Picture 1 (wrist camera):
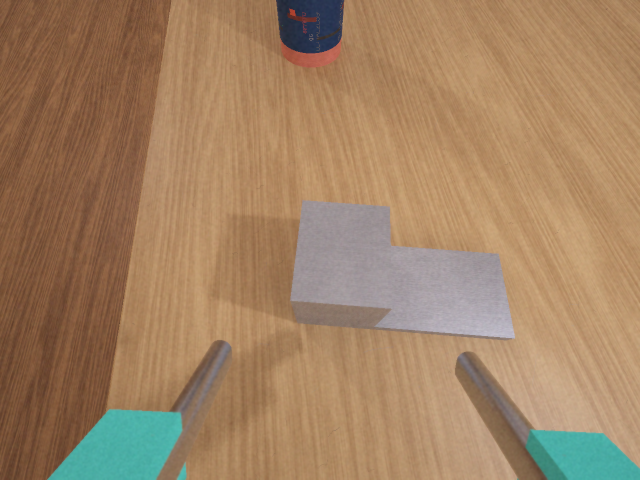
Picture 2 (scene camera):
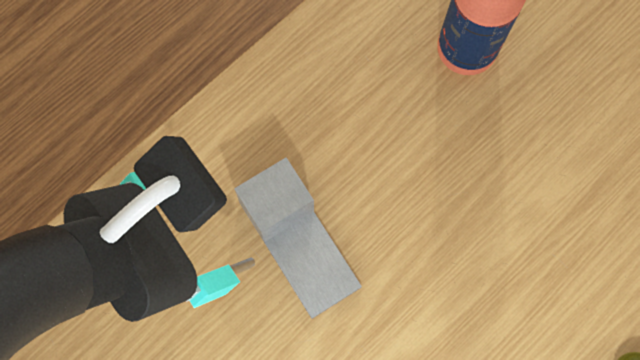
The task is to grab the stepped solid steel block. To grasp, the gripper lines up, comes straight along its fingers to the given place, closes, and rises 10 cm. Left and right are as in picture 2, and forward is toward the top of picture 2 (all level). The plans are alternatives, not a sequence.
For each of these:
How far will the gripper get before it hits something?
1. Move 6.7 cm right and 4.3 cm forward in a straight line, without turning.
All the way
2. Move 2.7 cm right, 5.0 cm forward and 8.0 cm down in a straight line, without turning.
About 6.8 cm
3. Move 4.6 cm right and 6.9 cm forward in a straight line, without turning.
All the way
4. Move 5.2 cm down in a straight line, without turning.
All the way
